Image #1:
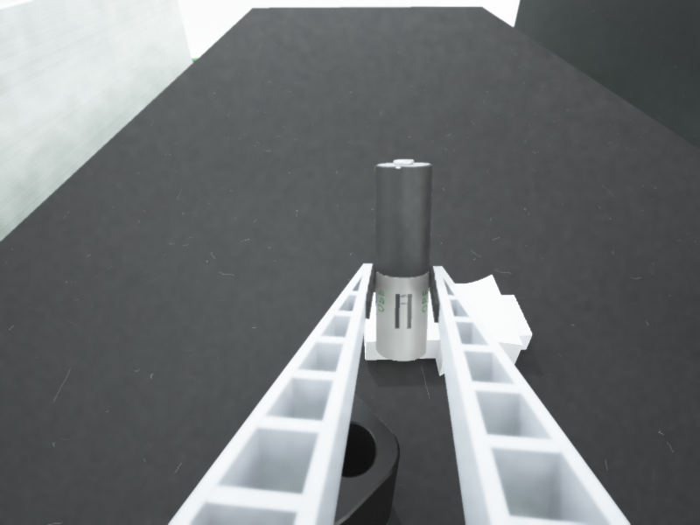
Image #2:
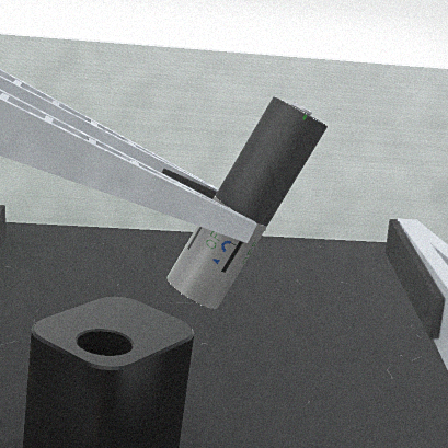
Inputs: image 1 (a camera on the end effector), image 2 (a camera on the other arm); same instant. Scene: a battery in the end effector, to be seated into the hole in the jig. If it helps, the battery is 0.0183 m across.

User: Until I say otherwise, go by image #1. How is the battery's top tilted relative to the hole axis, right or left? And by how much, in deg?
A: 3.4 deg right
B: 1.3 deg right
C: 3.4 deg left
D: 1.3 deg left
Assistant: C
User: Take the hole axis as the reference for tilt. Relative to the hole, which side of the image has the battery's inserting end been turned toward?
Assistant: Right
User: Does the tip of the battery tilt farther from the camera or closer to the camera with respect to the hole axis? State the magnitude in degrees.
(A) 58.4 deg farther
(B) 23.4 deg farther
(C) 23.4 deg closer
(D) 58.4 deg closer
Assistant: C
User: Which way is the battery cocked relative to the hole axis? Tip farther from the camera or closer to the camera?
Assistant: Closer
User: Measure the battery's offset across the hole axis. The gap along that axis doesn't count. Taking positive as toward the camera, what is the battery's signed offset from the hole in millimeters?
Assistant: -24.8 mm
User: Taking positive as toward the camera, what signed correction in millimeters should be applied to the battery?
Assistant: +24.8 mm
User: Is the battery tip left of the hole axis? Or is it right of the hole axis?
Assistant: Right
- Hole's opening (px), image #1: [349, 448]
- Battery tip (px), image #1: [401, 348]
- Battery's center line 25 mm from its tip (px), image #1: [402, 283]
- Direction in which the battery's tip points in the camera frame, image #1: [0.02, 0.96, 0.28]
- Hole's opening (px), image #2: [104, 341]
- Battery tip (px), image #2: [191, 292]
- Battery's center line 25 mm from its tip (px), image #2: [232, 225]
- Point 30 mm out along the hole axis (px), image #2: [113, 259]
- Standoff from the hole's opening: 27.4 mm
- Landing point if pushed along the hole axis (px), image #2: [181, 371]
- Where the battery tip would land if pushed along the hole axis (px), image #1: [396, 390]
